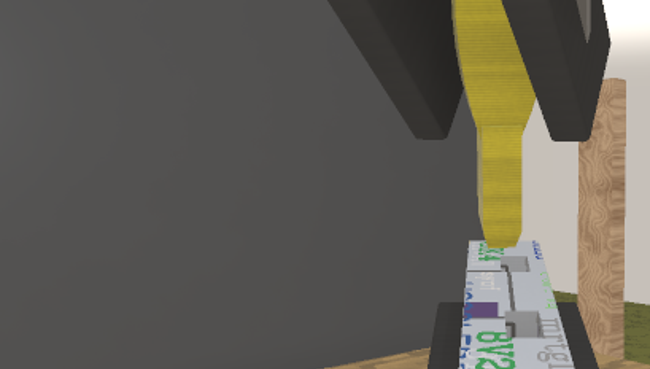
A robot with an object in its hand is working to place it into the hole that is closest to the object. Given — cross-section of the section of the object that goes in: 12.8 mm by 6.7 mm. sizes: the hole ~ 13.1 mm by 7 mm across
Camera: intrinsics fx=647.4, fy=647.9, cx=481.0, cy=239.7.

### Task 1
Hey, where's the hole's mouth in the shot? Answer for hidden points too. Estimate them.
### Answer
(523, 323)
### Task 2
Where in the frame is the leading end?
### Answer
(499, 239)
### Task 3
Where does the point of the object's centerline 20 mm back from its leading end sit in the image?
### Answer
(498, 131)
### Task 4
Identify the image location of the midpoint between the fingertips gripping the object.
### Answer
(512, 91)
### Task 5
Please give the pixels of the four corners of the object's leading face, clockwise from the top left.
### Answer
(483, 231), (509, 230), (515, 247), (488, 248)
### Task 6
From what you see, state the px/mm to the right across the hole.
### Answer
5.1
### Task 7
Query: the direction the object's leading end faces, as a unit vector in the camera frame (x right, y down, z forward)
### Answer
[0.02, 0.94, 0.34]
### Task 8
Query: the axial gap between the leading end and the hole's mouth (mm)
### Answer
17.7
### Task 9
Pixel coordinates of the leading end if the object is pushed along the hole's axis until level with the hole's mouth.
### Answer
(498, 327)
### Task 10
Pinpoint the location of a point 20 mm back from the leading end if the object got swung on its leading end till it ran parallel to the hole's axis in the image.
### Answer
(499, 129)
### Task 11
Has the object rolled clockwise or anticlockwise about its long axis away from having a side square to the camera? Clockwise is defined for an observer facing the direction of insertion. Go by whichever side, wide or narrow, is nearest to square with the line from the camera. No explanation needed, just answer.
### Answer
Anticlockwise
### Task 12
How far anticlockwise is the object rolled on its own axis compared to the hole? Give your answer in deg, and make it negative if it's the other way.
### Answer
+5
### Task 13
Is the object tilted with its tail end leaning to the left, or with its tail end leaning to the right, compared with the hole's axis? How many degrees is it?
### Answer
1° left
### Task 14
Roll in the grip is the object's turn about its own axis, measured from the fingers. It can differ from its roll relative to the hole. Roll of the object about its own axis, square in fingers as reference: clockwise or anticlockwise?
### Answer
Anticlockwise
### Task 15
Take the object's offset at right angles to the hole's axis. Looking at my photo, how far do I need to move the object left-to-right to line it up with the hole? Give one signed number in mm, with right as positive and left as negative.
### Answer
+4.8 mm
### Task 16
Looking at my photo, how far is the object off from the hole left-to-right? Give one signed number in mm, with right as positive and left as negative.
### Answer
-4.8 mm
